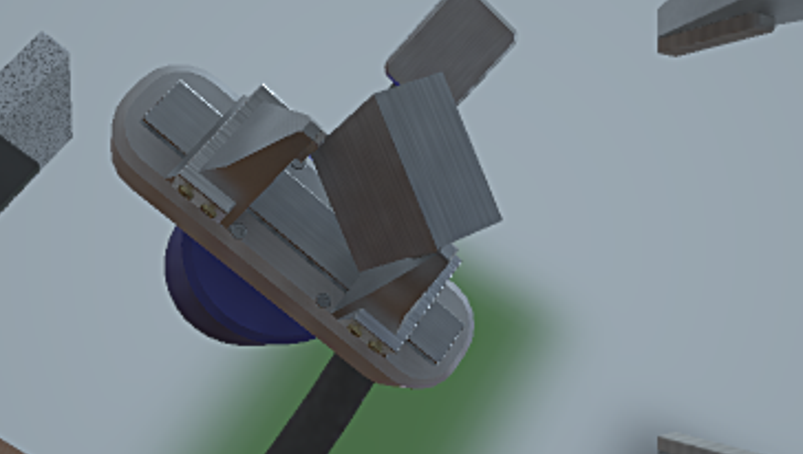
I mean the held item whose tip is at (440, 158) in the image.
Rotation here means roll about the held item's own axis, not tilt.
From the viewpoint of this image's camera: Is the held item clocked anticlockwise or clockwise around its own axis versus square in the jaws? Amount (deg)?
clockwise, 28°
